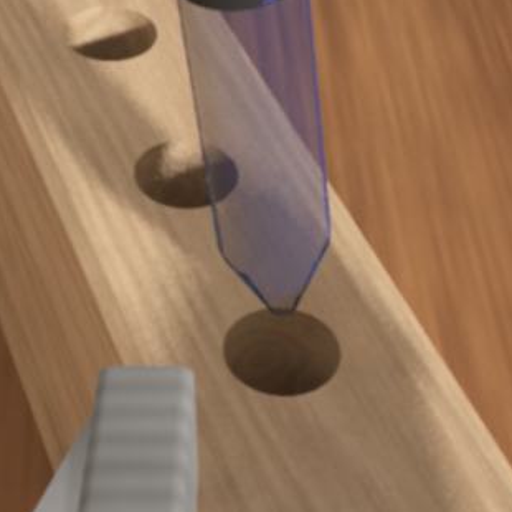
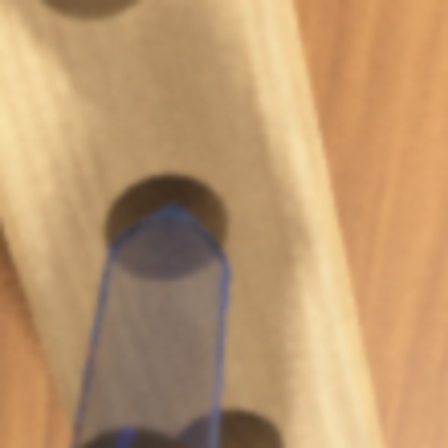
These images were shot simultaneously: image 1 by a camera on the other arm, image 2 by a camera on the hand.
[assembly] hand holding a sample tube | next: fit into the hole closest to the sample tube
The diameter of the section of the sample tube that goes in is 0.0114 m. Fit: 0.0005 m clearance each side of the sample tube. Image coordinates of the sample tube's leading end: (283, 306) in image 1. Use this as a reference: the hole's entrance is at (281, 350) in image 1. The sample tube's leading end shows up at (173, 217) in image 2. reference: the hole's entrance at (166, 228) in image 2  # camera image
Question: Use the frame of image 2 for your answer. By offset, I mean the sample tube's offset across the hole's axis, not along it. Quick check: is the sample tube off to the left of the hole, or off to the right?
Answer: It's off to the right.
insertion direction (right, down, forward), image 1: [-0.07, 0.75, 0.65]
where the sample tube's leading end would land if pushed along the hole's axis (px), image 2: (170, 200)
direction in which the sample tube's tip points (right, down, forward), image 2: [0.16, -0.56, 0.81]

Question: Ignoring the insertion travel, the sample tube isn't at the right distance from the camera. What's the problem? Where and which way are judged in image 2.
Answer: It's too close to the camera.

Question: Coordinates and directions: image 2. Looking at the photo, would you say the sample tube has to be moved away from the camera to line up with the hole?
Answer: Yes
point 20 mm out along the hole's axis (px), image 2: (188, 341)

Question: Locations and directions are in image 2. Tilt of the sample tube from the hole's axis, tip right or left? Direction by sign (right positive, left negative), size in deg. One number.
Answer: +9

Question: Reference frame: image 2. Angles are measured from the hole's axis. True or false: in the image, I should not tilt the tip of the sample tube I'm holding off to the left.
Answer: False
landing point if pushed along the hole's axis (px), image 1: (280, 328)
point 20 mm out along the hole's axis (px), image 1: (297, 208)
